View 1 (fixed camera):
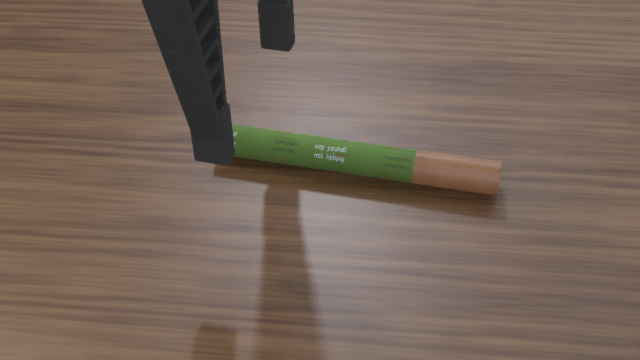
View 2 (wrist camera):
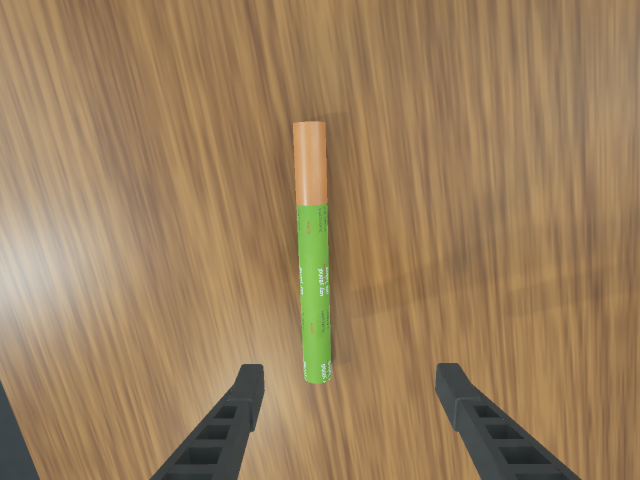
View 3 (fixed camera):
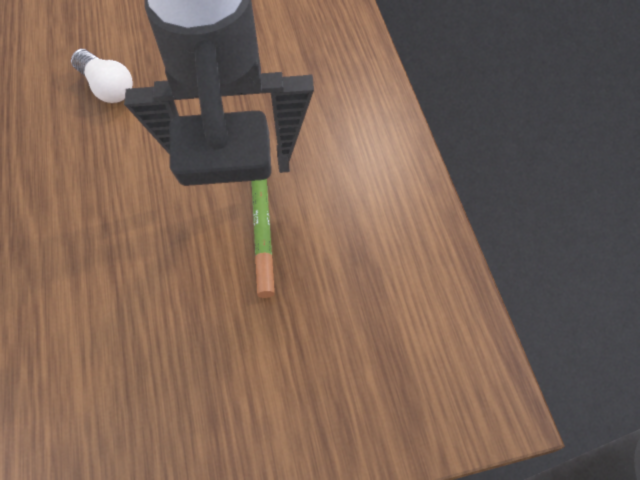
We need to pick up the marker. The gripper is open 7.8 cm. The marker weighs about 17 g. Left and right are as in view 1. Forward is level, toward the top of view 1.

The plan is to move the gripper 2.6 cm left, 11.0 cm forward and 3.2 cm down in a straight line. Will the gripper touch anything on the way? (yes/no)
no
